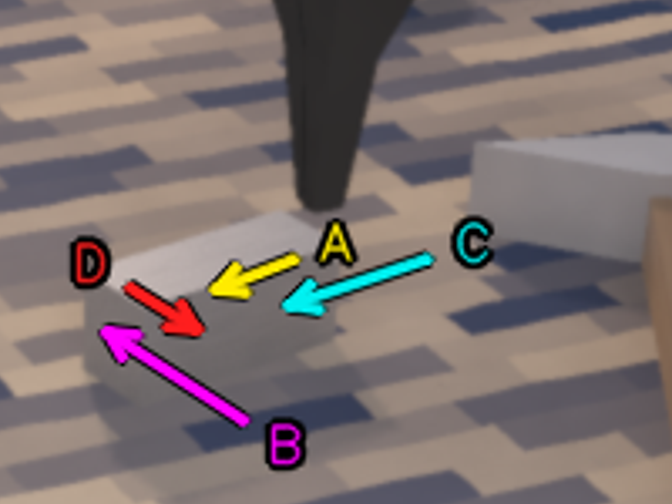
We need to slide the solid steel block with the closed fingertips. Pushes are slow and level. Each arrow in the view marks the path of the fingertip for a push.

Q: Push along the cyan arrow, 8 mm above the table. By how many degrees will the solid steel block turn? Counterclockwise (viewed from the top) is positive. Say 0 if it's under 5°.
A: 0

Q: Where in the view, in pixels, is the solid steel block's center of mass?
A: [212, 306]

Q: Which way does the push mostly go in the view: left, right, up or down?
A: left
